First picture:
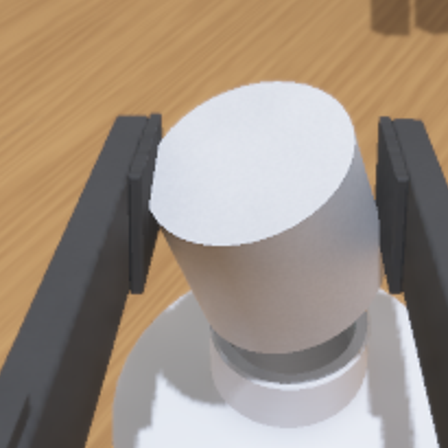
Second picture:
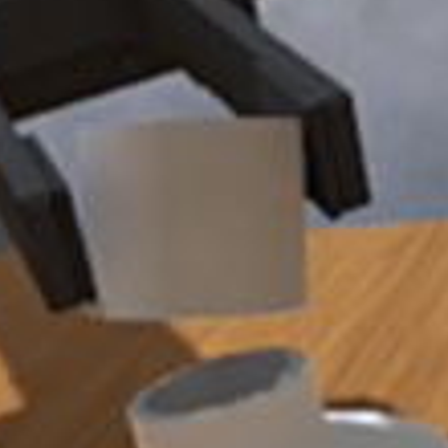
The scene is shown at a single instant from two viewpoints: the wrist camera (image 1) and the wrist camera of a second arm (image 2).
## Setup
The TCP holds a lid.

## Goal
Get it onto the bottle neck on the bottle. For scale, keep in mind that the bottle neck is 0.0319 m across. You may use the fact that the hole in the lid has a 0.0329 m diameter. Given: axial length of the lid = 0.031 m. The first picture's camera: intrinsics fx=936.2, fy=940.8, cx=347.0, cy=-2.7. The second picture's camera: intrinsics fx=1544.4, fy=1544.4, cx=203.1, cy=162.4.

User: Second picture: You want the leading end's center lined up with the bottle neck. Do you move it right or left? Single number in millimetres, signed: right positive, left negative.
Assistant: -0.2
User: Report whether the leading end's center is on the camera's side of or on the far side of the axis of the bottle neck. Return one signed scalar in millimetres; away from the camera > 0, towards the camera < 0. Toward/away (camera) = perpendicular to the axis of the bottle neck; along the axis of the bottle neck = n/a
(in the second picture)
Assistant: -1.1
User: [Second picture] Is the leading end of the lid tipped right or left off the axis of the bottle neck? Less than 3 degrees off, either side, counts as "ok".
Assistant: left
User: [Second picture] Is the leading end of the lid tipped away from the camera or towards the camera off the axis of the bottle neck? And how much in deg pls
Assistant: towards, 9 degrees
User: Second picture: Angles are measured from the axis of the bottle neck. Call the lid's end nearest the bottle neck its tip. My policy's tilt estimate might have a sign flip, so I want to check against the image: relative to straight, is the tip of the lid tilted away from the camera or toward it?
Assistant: The tip is tilted toward the camera.
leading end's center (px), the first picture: (292, 265)
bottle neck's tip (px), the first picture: (290, 317)
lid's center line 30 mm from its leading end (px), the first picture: (250, 159)
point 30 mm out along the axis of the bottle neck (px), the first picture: (295, 203)
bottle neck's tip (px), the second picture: (217, 381)
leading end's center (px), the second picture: (196, 309)
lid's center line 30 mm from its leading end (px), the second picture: (189, 130)
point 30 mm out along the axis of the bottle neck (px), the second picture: (166, 213)
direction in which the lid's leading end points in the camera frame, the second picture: [0.04, 1.00, -0.02]
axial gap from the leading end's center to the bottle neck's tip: 13.1 mm
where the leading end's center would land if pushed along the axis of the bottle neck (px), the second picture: (219, 382)
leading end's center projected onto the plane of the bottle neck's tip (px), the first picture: (290, 313)
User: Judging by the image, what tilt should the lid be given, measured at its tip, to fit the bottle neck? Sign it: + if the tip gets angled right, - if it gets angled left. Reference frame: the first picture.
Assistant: -16°
